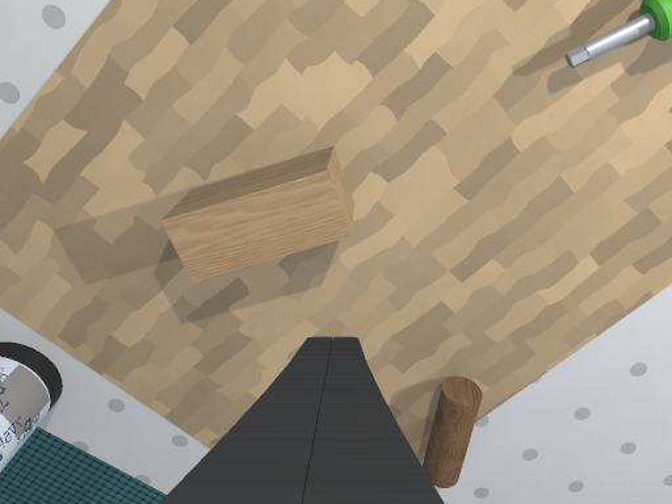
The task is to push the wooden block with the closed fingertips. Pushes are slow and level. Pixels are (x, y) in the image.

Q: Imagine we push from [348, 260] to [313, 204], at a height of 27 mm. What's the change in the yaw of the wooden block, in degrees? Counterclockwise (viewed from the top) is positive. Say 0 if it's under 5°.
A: 24
